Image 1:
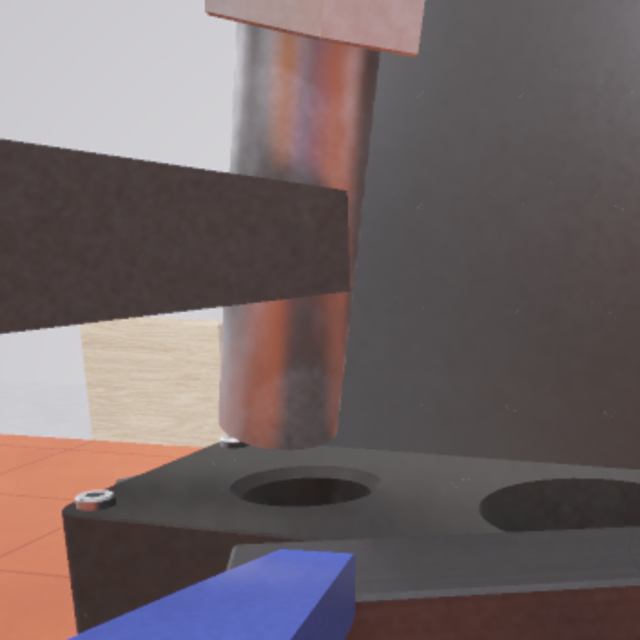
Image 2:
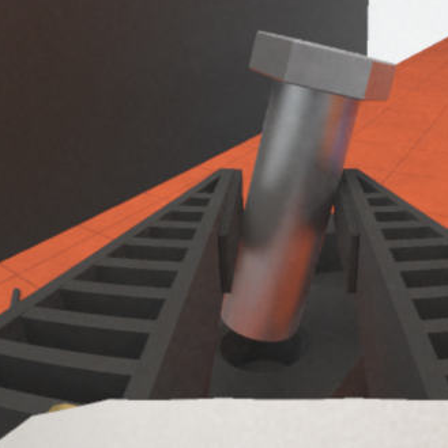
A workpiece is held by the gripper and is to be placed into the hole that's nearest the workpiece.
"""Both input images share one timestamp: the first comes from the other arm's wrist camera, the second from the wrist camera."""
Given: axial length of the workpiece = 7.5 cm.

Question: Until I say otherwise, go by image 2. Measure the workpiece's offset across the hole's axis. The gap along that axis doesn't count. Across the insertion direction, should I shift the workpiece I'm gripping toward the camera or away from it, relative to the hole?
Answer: I should shift it away from the camera.

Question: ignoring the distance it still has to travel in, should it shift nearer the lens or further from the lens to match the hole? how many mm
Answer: further from the lens, 5 mm

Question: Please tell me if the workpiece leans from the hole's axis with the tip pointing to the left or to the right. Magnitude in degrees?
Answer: 14 deg left

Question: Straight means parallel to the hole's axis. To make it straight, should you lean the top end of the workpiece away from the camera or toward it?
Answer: toward
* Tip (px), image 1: (278, 423)
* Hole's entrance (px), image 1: (307, 484)
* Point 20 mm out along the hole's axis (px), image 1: (302, 379)
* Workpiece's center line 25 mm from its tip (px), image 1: (289, 292)
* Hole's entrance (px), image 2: (261, 340)
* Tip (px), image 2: (259, 318)
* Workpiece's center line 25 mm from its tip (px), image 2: (280, 238)
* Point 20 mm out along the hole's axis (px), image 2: (259, 285)
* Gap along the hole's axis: 0.012 m
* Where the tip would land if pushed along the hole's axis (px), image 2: (260, 350)
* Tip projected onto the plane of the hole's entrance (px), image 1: (282, 486)

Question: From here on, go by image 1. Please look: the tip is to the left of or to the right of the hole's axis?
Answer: Left

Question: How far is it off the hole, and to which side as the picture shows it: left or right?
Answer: 5 mm to the left
